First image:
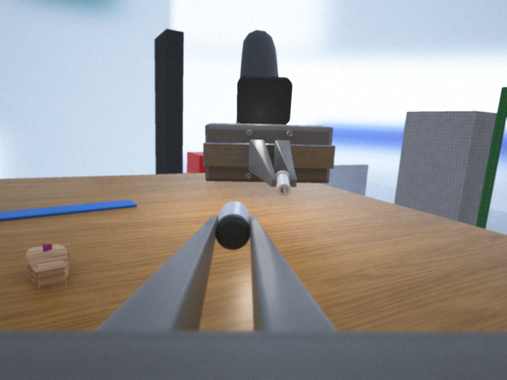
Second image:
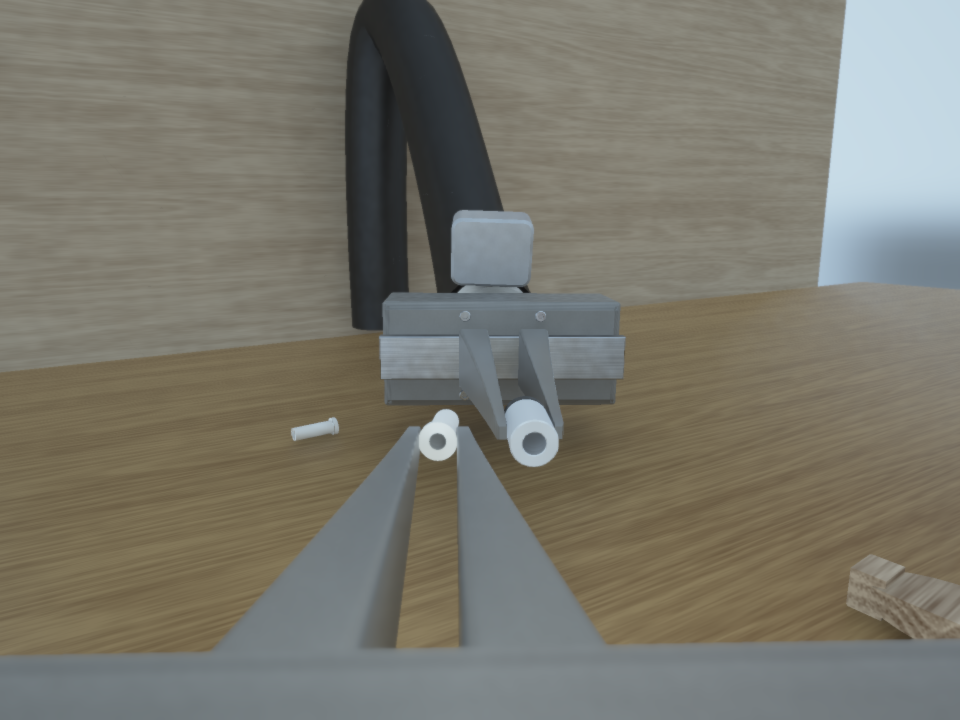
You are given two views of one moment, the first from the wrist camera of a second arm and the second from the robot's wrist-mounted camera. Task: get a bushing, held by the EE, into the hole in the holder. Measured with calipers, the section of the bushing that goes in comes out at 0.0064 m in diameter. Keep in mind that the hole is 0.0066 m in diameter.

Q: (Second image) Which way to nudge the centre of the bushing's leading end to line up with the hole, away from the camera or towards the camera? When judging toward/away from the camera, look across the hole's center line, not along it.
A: Away
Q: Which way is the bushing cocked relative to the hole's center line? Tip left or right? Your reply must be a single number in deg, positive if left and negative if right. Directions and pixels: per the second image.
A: -3
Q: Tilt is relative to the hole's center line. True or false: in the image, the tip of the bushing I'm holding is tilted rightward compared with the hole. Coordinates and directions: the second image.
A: True
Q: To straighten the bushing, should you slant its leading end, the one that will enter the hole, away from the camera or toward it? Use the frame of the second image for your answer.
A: toward
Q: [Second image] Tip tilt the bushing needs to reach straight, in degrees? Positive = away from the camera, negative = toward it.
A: -7°
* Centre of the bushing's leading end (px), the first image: x=284, y=190
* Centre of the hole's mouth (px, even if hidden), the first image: x=234, y=215
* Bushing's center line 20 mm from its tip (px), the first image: x=282, y=178
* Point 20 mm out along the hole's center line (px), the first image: x=235, y=204
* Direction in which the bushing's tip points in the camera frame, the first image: [-0.05, 0.31, -0.95]
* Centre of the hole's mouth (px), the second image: x=534, y=444
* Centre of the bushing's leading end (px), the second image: x=446, y=421
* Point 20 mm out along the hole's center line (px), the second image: x=544, y=471
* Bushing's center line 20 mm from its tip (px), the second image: x=438, y=439
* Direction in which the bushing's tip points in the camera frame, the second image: [0.03, -0.10, 0.99]
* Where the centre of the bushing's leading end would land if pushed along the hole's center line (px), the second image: x=446, y=409
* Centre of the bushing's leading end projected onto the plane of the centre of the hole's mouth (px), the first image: x=286, y=195
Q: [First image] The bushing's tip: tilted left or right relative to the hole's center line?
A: Left
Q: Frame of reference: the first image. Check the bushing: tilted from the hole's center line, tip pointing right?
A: No
